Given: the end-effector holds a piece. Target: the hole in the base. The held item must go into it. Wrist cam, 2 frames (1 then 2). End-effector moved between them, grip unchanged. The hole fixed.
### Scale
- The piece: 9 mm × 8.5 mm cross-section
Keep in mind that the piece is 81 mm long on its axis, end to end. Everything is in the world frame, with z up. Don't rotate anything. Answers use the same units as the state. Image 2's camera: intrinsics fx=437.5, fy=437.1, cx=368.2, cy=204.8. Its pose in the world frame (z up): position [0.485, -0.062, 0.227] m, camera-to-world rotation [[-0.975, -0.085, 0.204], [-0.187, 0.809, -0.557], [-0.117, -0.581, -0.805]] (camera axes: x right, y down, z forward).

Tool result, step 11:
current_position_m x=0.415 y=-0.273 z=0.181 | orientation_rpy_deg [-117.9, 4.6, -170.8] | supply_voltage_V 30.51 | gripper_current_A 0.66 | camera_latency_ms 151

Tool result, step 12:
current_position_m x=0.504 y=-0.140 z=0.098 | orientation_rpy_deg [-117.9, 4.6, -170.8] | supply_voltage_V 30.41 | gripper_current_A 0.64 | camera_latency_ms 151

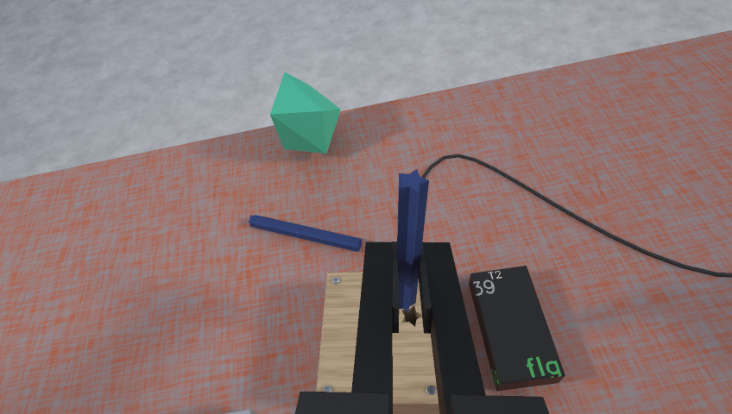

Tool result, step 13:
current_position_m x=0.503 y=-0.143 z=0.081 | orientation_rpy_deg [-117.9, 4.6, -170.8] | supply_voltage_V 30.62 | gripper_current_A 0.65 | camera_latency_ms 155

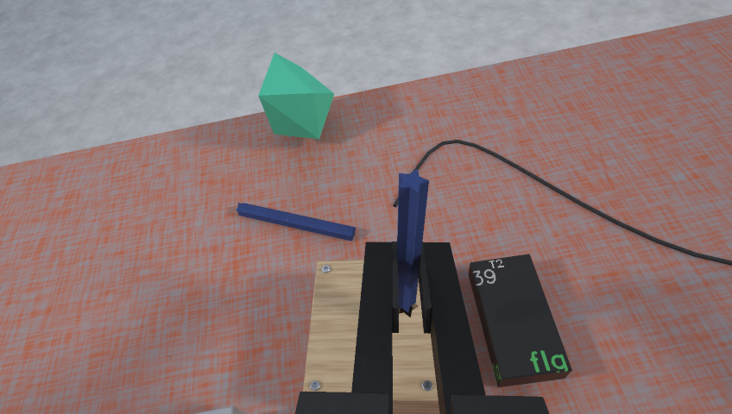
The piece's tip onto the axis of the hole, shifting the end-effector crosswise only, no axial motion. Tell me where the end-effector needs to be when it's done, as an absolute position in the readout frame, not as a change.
x=0.504 y=-0.148 z=0.081
